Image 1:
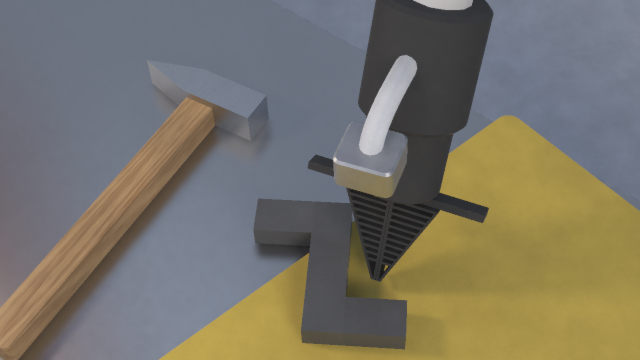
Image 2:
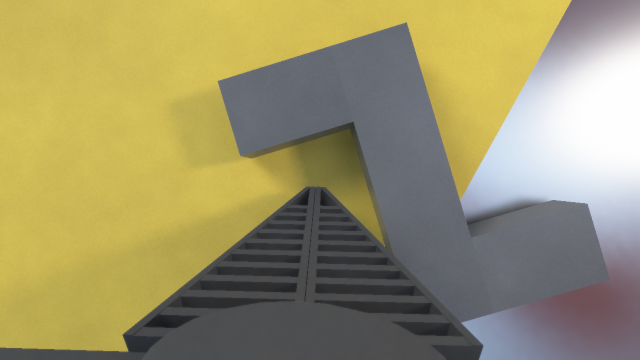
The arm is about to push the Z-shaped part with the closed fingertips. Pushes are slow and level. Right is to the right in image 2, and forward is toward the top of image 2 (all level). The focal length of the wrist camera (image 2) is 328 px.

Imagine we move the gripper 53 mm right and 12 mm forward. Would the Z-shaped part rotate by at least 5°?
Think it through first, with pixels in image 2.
The push goes from (315, 201) to (454, 170).
In image 2, it goes mostly right.
The center of mass is at (406, 179).
The push's line passes through the center of mass.
Pushing right, through the center of mass, slides it with almost no turn.
Answer: No.
